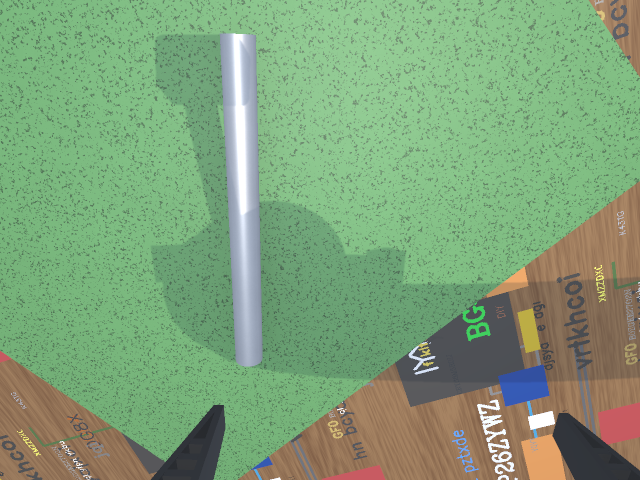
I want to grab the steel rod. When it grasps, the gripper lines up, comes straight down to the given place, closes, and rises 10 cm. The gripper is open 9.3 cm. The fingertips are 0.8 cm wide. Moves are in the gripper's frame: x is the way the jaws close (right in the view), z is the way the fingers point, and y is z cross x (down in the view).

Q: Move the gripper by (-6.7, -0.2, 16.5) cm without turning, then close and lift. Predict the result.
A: It's held firmly, and lifts cleanly.

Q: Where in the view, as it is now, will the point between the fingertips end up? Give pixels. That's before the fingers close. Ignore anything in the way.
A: (245, 214)

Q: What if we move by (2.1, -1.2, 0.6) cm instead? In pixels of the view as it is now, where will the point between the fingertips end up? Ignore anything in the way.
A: (464, 372)

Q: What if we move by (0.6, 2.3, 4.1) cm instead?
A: (387, 387)

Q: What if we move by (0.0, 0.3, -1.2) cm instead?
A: (395, 466)

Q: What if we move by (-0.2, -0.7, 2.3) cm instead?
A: (375, 349)
